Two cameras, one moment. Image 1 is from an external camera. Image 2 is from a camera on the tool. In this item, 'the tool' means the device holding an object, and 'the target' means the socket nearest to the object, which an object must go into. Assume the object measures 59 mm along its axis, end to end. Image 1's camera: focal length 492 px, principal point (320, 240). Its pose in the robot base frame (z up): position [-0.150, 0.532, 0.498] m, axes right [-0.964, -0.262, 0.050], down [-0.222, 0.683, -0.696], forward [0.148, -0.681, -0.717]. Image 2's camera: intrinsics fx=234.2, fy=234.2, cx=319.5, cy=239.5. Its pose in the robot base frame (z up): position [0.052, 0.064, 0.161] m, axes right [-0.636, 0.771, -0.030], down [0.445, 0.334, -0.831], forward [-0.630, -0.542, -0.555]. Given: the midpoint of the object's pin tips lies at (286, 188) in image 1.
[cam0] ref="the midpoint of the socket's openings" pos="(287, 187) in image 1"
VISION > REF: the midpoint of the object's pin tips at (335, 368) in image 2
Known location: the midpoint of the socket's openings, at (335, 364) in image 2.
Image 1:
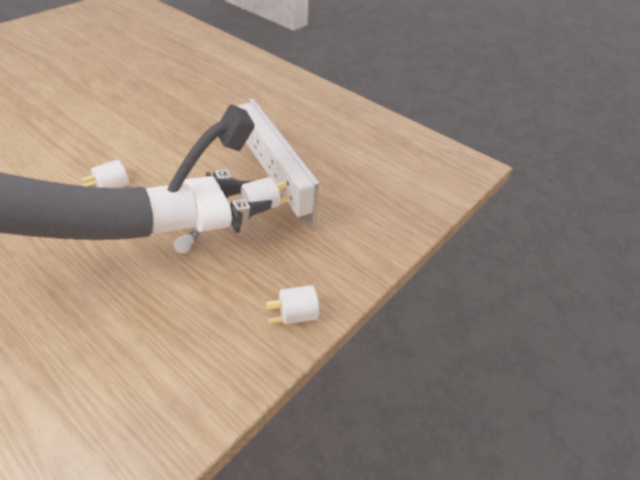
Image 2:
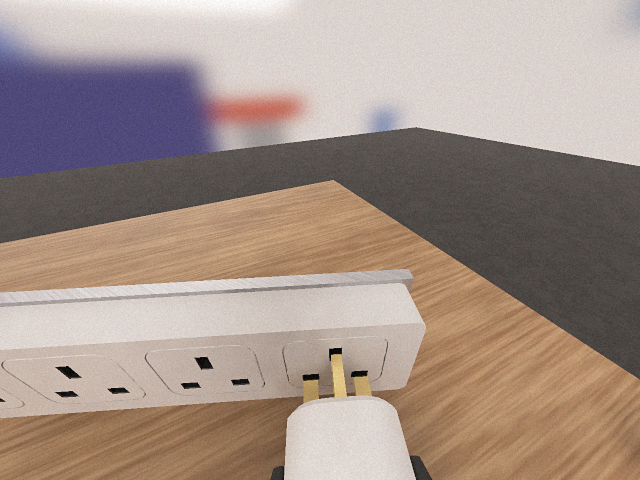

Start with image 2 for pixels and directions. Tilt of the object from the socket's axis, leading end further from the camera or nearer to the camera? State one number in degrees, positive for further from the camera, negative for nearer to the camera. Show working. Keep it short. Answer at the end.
Leading end at (335, 368)
30 mm back along its center line: (346, 464)
If it were straight, that would be at (346, 464)
The difference has a component of 0.0 px nearer to the camera
At about 0.93 px/mm, that's 0.0 / 0.93 = 0.0 mm
Its tail end leans asin(0.0 / 30) = 0° that way
=> 0
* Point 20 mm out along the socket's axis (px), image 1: (274, 191)
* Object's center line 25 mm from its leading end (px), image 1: (269, 193)
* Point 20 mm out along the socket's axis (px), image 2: (341, 419)
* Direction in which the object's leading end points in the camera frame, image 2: [-0.05, -0.55, 0.83]
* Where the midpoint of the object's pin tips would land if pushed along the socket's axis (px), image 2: (335, 364)
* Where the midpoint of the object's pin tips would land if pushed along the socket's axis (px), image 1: (287, 187)
